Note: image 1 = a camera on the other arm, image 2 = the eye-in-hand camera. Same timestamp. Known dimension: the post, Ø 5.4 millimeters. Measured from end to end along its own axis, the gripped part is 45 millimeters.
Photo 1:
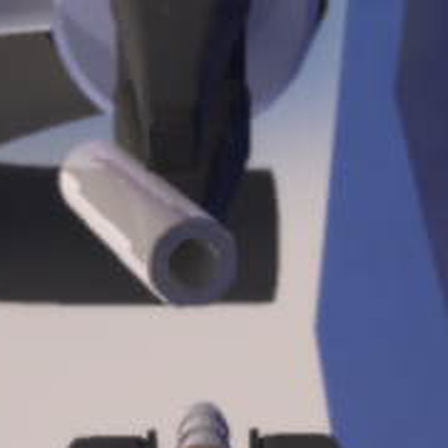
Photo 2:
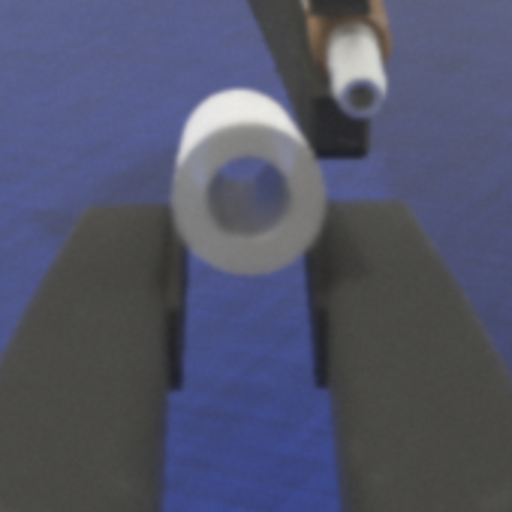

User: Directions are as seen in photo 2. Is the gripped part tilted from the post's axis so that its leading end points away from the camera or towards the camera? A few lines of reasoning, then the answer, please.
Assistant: If it were straight, the gripped part would be seen about 21° from end-on
It's seen about 4° from end-on
Its back end leans 21 - 4 = 17° towards the camera, so its leading end points away from the camera
So: away
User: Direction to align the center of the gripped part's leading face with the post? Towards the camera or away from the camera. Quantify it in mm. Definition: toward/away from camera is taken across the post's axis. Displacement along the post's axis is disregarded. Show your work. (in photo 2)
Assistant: Photo 2: leading end at (239, 147), post at (361, 97)
Photo 1: leading end at (193, 264), post at (203, 420)
Let g be the gap along the axis, d the offset away from photo 2's camera, and s the offset to the right in photo 2
s ≈ -12.0 mm
In photo 2 it looks 2.3 mm out along the axis: 0.34 g + 0.94 d + 0.09 s = 2.3
In photo 1 it looks 17.0 mm out along the axis: 0.37 g - 0.08 d - 0.92 s = 17.0
Solving: g = 15.7 mm, d = -2.1 mm
So: 2.1 mm away
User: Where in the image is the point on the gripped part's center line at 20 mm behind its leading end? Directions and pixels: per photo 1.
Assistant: (146, 222)
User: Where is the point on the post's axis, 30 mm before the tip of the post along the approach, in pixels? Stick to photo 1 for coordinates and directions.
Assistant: (201, 327)
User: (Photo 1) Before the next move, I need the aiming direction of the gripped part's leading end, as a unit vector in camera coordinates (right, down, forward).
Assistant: [0.31, 0.37, -0.88]
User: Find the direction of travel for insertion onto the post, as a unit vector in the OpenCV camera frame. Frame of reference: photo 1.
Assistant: [0.03, 0.41, -0.91]
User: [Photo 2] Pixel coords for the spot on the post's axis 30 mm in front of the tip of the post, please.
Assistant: (384, 215)
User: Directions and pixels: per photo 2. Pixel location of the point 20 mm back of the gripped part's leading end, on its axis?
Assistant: (242, 166)
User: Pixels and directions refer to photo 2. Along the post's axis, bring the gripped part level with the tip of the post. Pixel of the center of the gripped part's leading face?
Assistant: (238, 92)
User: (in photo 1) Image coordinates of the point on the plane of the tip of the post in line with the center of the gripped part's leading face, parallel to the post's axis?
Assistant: (193, 307)
